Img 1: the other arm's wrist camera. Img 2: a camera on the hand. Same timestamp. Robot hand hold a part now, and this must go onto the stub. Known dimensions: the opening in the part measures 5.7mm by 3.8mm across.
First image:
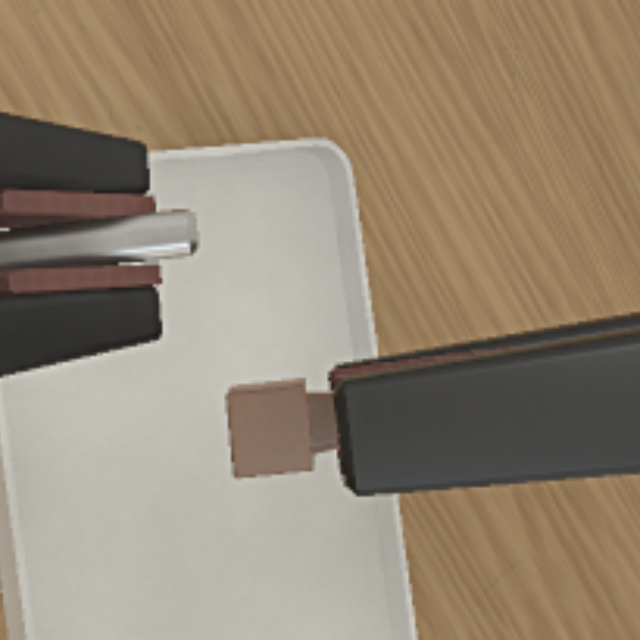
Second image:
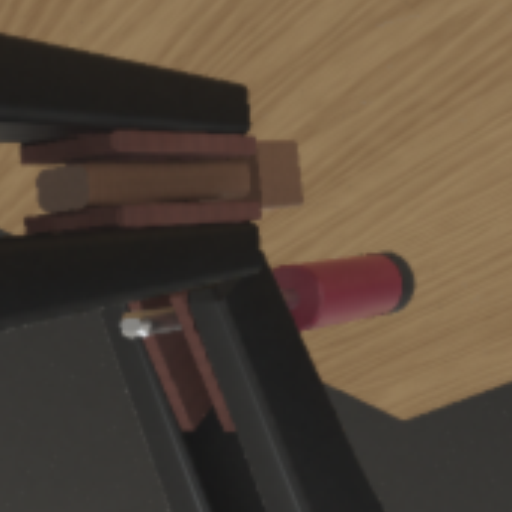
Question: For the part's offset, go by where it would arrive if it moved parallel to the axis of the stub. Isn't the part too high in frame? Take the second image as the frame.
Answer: Yes
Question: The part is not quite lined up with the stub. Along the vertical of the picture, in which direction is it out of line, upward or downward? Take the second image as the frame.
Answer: Upward
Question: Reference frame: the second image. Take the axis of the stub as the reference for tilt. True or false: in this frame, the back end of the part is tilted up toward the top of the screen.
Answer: False
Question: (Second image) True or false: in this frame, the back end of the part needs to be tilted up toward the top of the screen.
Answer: True
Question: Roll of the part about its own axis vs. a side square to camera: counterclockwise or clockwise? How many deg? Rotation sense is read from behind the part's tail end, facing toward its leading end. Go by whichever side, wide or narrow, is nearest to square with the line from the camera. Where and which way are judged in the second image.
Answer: counterclockwise, 4°
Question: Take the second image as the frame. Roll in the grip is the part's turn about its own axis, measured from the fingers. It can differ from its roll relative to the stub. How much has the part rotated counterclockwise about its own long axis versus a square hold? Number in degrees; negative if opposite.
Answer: 1
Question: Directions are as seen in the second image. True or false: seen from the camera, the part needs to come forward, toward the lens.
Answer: False
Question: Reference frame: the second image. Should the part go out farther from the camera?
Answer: Yes
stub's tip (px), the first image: [196, 231]
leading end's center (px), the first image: [231, 431]
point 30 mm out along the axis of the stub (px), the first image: [463, 200]
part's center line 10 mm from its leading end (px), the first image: [311, 422]
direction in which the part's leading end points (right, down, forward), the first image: [-0.99, 0.10, -0.05]
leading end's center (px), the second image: [267, 177]
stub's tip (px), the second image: [130, 325]
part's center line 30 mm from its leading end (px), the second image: [115, 185]
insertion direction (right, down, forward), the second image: [0.44, 0.03, 0.90]
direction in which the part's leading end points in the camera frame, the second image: [0.42, 0.01, 0.91]
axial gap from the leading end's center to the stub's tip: 0.3 mm
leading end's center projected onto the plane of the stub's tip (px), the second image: [269, 177]
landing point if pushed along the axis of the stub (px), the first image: [228, 431]
